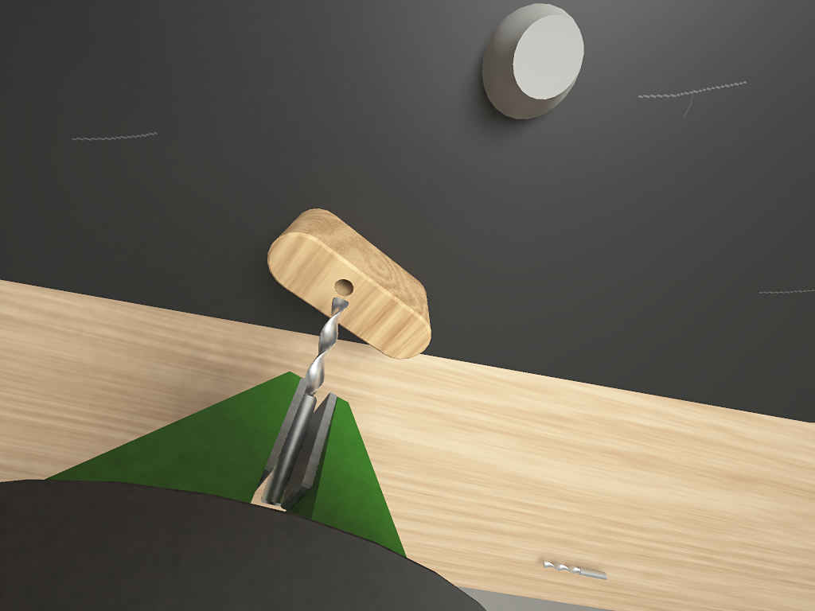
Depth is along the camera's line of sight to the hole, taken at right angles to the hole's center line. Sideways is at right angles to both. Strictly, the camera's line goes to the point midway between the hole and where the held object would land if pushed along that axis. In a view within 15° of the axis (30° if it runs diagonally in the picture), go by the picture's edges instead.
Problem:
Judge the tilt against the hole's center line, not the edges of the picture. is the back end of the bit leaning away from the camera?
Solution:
yes

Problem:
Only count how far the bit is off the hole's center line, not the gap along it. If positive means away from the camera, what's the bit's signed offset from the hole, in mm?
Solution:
-2.5 mm
